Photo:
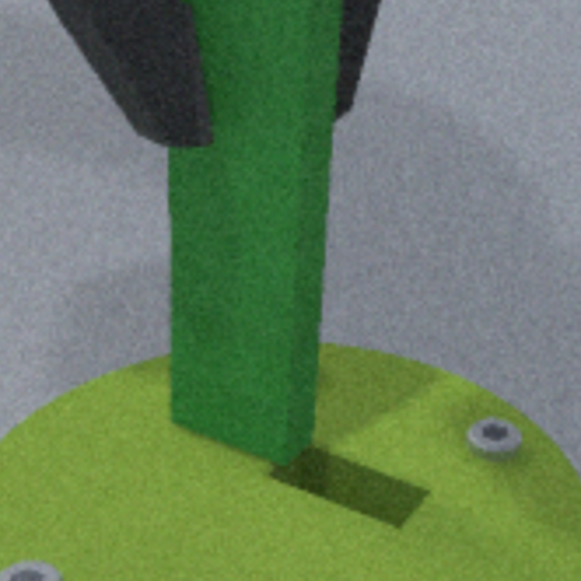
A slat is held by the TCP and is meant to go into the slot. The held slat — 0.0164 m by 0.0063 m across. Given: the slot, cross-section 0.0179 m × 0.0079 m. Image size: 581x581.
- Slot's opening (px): (349, 480)
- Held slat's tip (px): (241, 433)
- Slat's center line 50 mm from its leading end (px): (253, 28)
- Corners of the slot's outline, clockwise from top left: (266, 472), (302, 438), (431, 487), (399, 525)
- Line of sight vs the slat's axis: 56.0°
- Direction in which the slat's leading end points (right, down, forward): [-0.14, 0.86, 0.48]

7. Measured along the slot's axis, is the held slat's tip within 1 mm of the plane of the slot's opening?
Yes

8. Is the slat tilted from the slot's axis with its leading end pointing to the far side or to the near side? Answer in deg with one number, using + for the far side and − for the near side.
-3.1

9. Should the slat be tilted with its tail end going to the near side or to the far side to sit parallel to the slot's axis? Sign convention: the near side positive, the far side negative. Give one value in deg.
3.1

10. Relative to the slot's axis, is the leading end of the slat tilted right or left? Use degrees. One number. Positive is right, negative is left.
-1.8

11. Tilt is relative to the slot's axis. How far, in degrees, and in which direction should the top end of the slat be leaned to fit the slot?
1.8° to the left

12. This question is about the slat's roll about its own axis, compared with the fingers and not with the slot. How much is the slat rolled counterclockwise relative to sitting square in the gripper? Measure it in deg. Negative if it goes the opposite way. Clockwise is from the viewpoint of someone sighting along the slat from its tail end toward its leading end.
29.5

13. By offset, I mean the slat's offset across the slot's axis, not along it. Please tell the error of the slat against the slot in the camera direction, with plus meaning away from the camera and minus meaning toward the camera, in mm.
+8.7 mm

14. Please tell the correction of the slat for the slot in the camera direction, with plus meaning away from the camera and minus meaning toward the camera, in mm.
-8.7 mm

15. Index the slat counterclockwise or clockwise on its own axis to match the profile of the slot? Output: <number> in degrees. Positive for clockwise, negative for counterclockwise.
0.2
